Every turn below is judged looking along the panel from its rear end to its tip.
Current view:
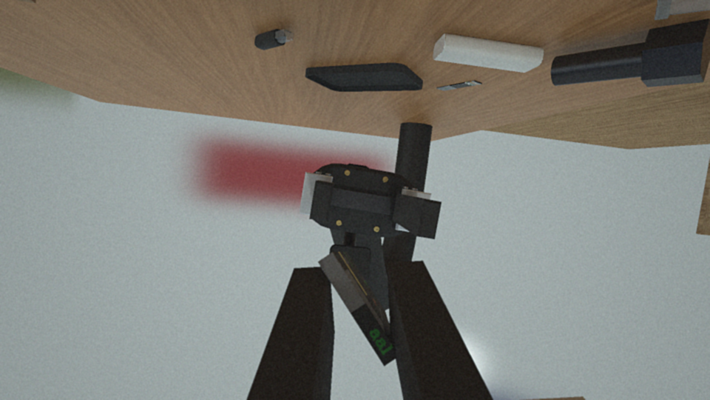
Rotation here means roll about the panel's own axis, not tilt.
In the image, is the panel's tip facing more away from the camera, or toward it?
Away

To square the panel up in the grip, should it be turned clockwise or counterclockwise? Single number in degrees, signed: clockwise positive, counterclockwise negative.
30.0

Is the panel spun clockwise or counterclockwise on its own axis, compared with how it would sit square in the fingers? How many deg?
30.0° counterclockwise
